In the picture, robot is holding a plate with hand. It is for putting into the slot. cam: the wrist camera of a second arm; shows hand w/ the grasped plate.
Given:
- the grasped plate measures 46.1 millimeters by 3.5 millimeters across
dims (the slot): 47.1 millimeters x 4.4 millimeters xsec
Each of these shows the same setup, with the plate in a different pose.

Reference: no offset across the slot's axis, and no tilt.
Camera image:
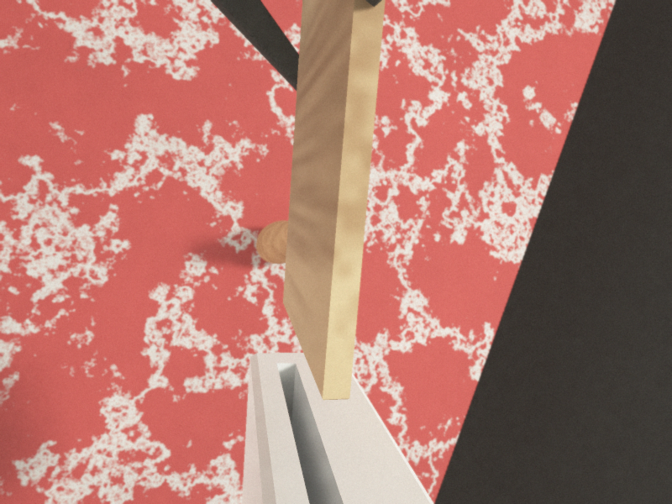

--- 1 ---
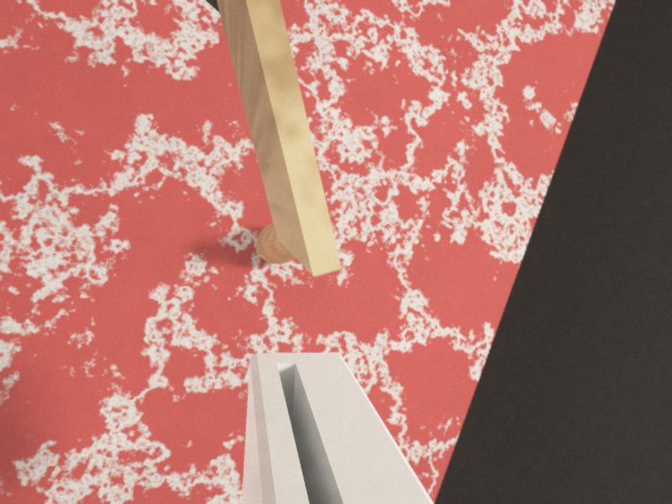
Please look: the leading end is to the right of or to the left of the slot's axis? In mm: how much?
left, 2 mm
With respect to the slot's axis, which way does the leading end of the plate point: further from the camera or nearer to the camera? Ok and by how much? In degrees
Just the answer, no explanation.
further, 2°
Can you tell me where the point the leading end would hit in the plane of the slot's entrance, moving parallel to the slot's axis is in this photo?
(288, 415)
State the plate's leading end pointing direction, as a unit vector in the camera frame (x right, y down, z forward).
[0.22, 0.96, 0.18]

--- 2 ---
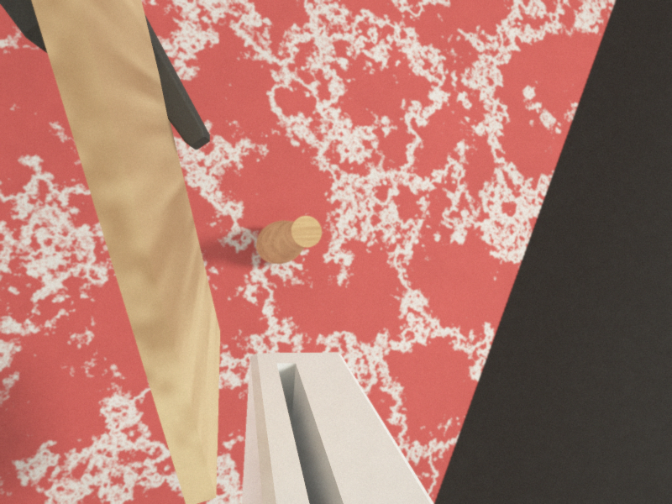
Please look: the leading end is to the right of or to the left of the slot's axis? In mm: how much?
left, 16 mm
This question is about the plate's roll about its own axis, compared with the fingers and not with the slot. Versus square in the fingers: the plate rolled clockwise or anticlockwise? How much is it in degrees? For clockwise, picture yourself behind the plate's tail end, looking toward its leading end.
anticlockwise, 14°
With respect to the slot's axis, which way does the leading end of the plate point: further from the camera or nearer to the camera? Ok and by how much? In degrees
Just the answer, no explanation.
further, 8°
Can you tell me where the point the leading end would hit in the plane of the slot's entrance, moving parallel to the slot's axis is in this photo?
(207, 418)
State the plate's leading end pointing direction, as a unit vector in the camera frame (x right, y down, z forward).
[0.13, 0.94, 0.30]

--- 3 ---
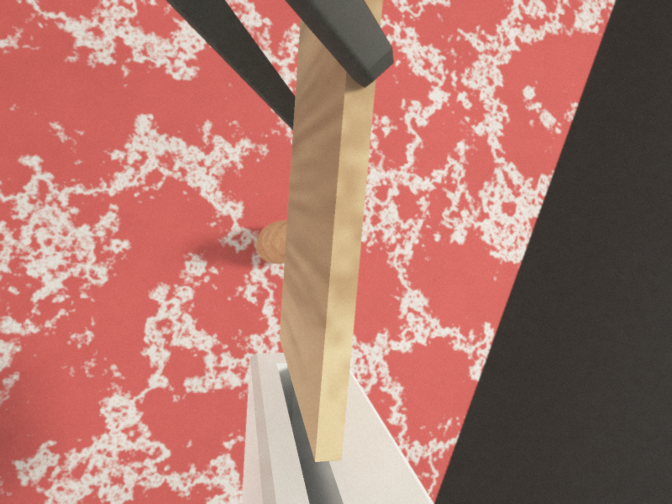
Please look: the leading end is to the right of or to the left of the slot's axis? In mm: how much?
0 mm
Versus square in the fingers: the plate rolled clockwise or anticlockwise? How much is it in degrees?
0°
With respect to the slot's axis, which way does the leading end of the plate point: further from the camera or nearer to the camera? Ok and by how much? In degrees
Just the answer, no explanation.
0°
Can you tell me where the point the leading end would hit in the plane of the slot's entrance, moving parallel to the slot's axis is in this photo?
(299, 414)
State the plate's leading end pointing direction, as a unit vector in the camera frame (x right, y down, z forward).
[-0.08, 0.99, 0.13]

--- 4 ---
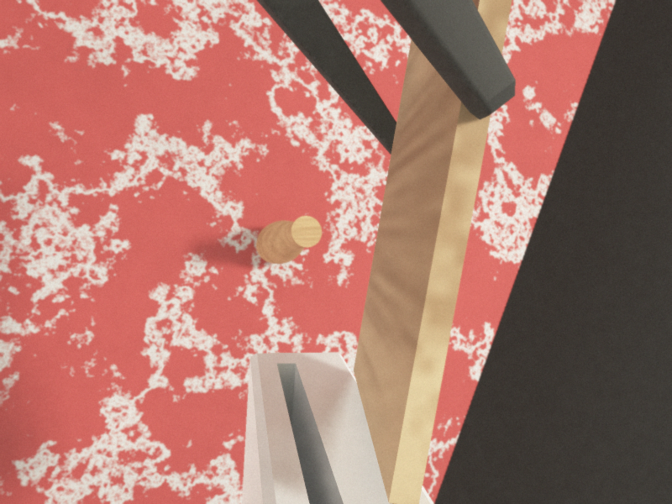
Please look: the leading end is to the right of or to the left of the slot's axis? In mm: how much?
right, 13 mm
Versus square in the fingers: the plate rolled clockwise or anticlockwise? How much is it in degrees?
0°
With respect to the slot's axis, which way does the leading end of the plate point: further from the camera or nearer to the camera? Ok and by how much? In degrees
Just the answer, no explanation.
nearer, 5°
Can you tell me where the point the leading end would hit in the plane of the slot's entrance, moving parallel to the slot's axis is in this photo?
(373, 436)
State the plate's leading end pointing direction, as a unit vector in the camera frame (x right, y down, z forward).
[-0.17, 0.98, 0.05]
